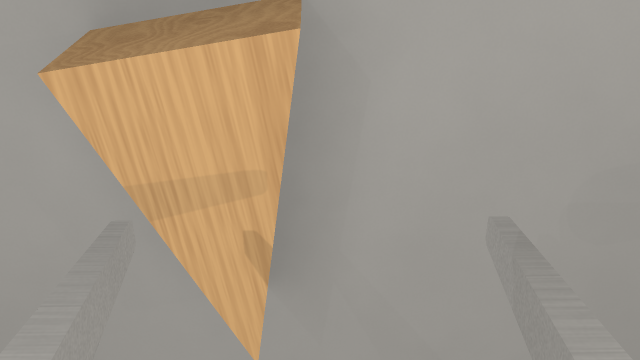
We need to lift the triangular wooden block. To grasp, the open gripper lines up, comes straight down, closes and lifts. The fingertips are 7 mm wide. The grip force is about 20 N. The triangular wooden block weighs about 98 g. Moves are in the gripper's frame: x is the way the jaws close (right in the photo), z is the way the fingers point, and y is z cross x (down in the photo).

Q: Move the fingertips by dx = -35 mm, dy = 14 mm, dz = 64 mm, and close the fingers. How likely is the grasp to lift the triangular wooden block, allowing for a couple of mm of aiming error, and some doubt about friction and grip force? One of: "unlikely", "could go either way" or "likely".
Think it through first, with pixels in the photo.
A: Open fingertips: (79, 159) and (320, 157)
Their height above the table: 21 mm
Way in: clear.
The fingers overlap it by 23 mm from their tips.
Width at the pads: 46 mm
Once gripped, the pads press on it about 20° from head-on.
Weight: about 98 g
Center of mass: (213, 143), 5 mm horizontally from the middle of where it's gripped
The pads can hold that.
Answer: likely

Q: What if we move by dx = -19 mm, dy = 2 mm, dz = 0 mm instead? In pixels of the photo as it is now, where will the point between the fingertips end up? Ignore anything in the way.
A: (225, 236)

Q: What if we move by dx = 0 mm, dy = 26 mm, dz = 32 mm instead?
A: (311, 246)
